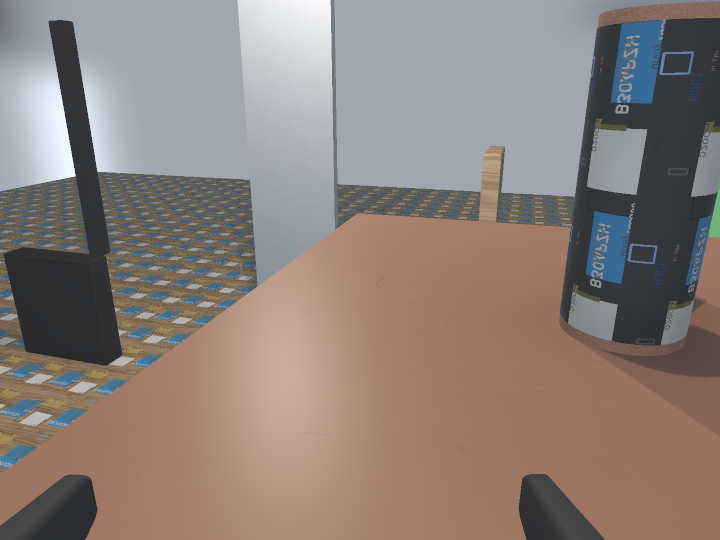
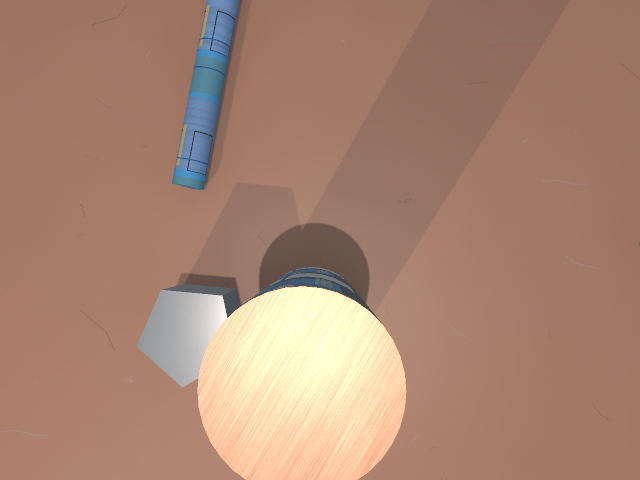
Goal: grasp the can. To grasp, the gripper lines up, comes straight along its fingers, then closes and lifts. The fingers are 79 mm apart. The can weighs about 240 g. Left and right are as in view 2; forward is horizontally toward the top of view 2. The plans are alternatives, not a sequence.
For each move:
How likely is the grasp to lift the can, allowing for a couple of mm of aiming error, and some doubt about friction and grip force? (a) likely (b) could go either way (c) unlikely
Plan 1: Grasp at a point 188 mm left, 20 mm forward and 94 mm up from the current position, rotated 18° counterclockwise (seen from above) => c
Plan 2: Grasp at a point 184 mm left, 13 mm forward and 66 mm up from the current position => c
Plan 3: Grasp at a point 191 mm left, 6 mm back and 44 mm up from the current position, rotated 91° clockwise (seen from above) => b
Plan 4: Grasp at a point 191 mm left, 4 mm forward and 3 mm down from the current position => a
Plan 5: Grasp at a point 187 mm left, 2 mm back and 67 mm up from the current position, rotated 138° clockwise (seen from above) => a
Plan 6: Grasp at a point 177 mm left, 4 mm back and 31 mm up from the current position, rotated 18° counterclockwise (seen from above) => c
